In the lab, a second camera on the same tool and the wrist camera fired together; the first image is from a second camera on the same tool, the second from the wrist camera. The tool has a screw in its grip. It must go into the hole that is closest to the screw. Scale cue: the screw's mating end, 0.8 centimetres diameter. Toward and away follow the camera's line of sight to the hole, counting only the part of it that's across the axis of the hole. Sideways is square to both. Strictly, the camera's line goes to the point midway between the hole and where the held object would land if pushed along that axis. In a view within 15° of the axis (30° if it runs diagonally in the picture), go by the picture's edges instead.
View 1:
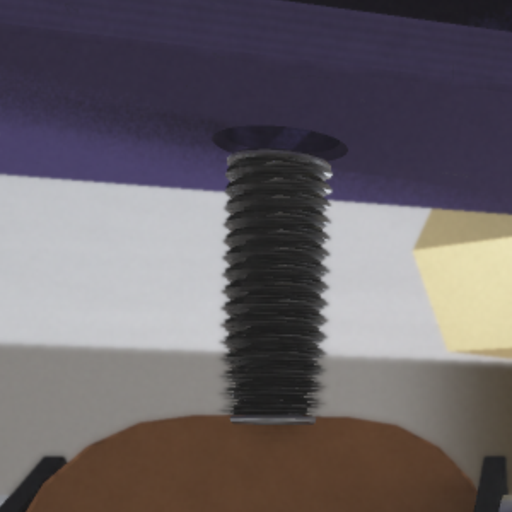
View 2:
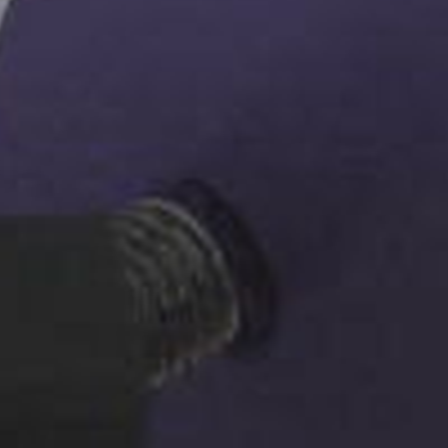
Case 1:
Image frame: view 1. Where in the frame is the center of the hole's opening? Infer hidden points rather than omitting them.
[281, 145]

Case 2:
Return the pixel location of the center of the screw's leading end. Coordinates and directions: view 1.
[279, 161]

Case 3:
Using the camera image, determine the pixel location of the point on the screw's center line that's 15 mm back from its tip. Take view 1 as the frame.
[274, 355]

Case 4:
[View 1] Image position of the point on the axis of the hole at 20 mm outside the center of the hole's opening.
[273, 406]

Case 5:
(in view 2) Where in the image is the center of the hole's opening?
[209, 266]

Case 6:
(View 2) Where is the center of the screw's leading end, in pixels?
[188, 270]

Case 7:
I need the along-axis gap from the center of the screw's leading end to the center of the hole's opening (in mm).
1

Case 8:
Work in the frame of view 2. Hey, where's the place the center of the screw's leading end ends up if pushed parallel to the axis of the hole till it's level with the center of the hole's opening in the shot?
[204, 260]

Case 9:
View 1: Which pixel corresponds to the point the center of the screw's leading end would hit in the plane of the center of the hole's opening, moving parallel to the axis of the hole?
[280, 146]

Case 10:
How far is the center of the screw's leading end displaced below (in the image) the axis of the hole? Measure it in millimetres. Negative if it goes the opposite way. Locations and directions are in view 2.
0

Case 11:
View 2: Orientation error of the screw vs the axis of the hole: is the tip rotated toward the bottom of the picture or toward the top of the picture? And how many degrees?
0.3 degrees up
